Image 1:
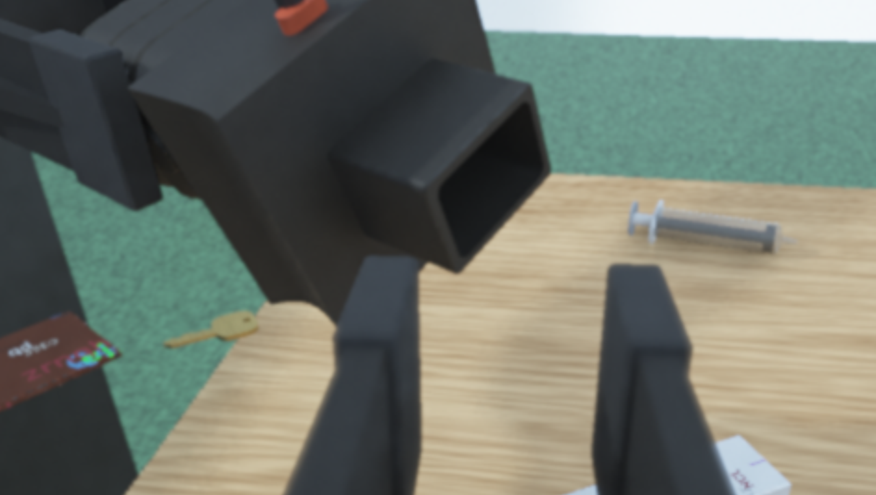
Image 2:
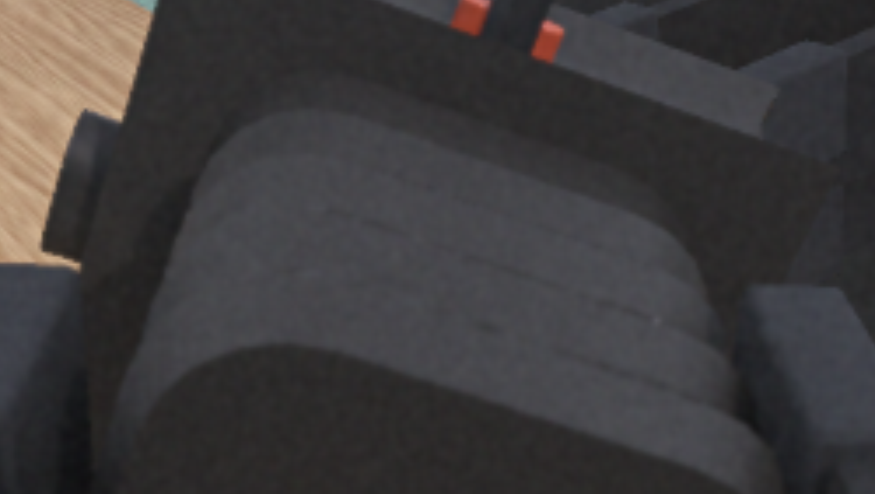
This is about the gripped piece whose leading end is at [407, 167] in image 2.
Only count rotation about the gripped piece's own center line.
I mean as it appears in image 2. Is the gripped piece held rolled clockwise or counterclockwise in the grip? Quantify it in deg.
Clockwise, 18 degrees
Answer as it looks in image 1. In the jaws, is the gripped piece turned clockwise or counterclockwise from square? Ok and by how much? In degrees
Counterclockwise, 18 degrees
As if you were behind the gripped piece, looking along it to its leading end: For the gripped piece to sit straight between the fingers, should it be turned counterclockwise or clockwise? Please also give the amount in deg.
Counterclockwise, 18 degrees
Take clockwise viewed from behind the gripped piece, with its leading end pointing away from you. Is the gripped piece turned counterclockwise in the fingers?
No
